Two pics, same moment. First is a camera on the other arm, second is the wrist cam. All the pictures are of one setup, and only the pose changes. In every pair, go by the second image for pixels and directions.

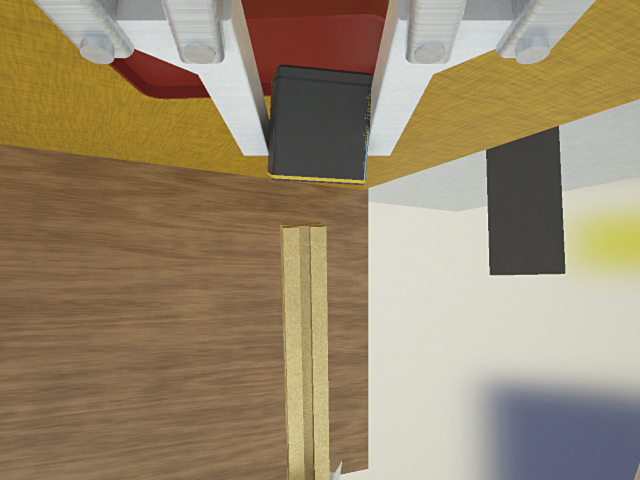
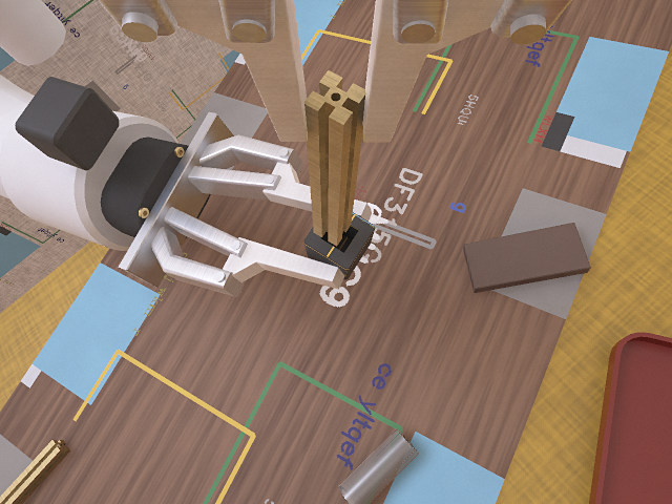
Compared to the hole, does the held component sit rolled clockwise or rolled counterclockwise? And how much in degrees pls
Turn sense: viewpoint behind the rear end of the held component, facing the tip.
Counterclockwise, 1 degree

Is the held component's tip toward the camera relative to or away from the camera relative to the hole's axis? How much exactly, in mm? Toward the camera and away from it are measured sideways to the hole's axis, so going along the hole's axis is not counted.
Toward, 0.9 mm

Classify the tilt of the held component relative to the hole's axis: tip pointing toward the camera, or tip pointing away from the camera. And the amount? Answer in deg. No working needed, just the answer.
Toward, 5 degrees

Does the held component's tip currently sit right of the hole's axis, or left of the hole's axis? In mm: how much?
Left, 2.8 mm

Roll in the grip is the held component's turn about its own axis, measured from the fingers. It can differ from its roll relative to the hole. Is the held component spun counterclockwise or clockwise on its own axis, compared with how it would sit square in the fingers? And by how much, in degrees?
Clockwise, 31 degrees
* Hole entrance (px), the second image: (339, 234)
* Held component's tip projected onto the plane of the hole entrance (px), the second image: (332, 236)
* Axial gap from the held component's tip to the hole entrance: 10.7 mm

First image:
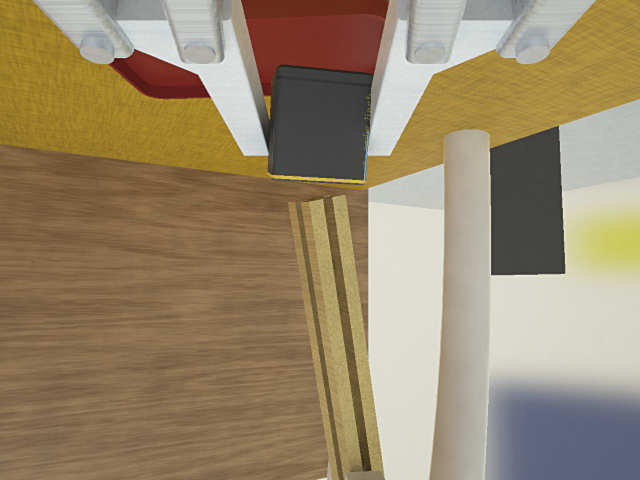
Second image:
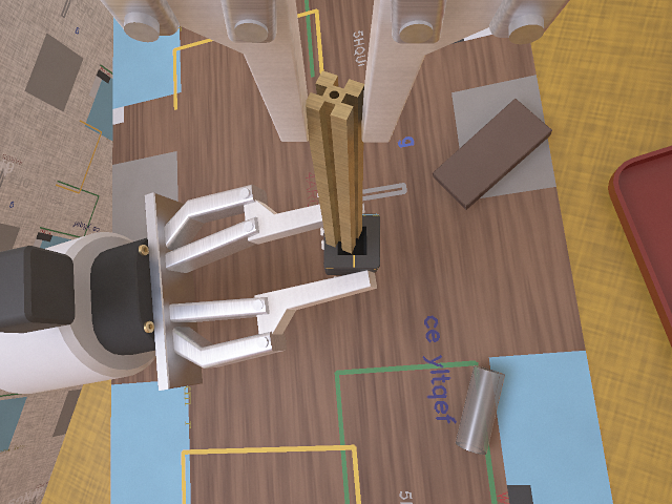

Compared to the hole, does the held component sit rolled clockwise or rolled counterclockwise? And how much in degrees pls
Clockwise, 23 degrees

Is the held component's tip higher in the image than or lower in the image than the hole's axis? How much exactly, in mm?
Higher, 0.6 mm

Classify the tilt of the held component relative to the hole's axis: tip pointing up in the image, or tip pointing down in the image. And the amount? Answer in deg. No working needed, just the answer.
Down, 12 degrees

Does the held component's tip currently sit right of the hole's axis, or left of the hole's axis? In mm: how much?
Left, 3.0 mm

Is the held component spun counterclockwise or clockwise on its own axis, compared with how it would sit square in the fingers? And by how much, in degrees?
Clockwise, 23 degrees
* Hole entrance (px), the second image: (352, 240)
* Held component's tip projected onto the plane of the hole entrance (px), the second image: (344, 238)
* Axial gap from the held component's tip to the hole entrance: 4.1 mm

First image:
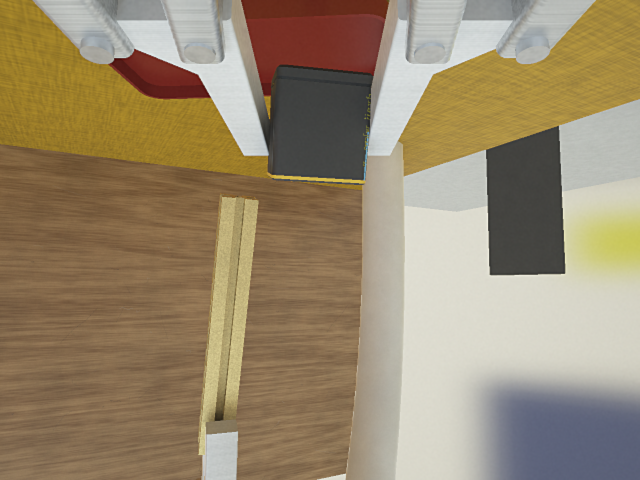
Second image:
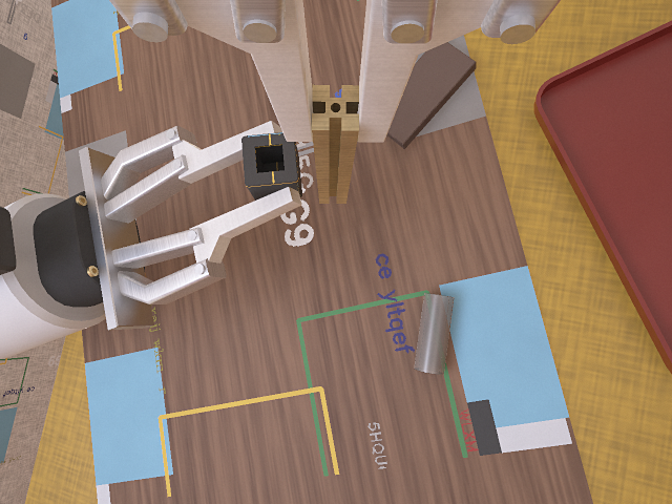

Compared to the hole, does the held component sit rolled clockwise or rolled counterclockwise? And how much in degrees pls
Clockwise, 6 degrees

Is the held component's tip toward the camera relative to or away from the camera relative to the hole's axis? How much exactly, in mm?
Toward, 20.5 mm

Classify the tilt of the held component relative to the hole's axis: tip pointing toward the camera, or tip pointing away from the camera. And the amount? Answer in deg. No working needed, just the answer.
Away, 4 degrees

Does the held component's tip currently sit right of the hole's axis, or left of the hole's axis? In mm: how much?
Right, 20.8 mm

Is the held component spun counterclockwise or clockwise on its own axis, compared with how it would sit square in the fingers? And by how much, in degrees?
0 degrees
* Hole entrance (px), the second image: (269, 158)
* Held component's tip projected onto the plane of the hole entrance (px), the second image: (333, 195)
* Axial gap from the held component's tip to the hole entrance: 6.8 mm

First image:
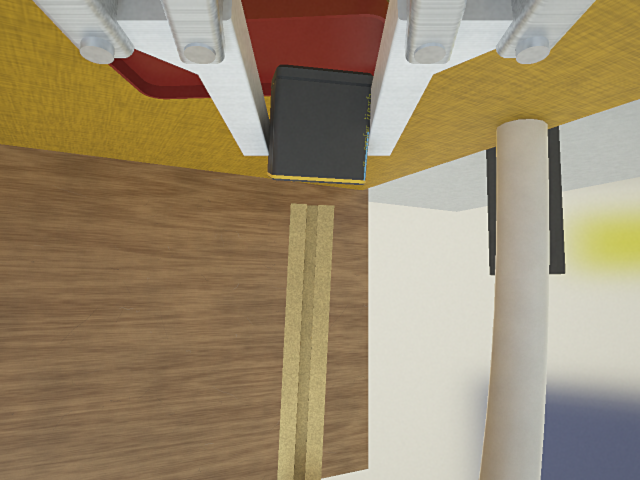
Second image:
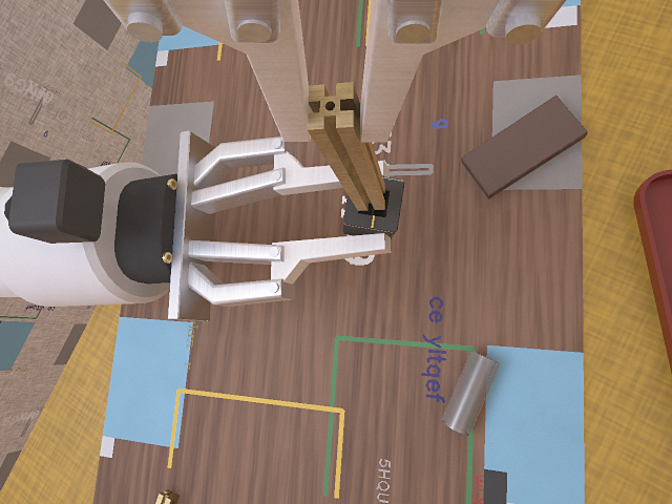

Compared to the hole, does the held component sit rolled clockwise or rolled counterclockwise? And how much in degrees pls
Counterclockwise, 9 degrees

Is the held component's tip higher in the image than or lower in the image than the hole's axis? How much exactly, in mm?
Higher, 0.3 mm

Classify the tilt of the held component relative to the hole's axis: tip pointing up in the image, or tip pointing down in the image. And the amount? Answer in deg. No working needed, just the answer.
Down, 1 degree

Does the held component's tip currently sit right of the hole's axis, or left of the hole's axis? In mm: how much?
Left, 1.5 mm

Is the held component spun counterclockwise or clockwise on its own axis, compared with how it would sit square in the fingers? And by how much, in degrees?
0 degrees
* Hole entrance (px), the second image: (374, 201)
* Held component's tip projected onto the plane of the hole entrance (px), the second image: (370, 200)
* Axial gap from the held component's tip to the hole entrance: 6.1 mm

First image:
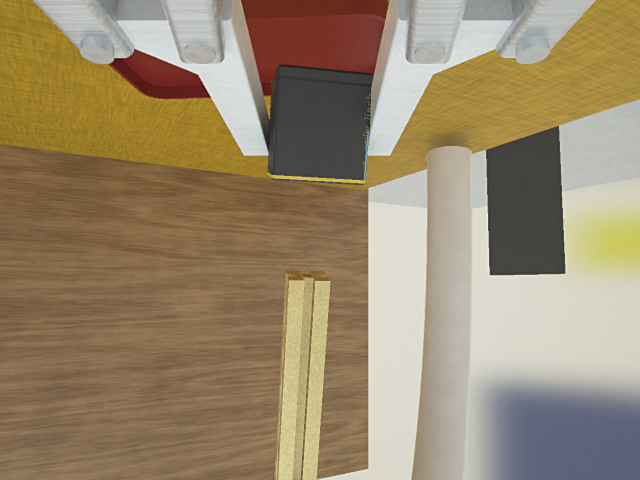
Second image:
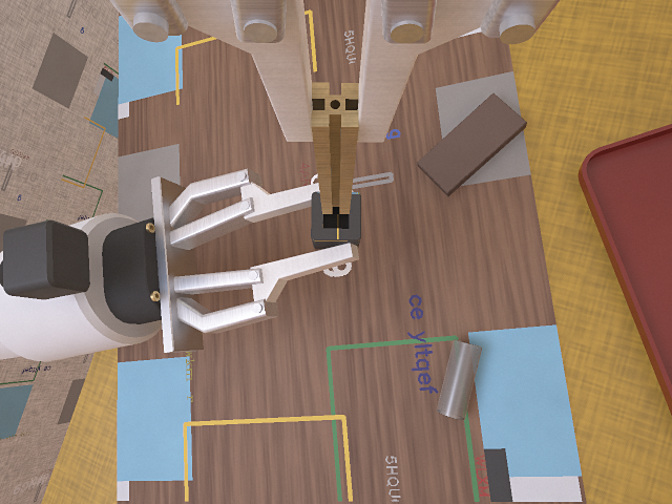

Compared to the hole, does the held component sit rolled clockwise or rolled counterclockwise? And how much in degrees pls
0 degrees

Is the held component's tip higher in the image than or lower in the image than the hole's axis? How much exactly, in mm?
0.0 mm

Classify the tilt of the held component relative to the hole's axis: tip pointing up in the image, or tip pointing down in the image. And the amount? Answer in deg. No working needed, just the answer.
0 degrees

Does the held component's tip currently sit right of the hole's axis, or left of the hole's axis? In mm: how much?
0.0 mm

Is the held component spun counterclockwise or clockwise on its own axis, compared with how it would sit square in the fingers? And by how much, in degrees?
0 degrees
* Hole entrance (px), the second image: (336, 215)
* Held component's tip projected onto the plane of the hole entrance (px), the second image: (336, 215)
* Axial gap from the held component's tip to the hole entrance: 23.6 mm
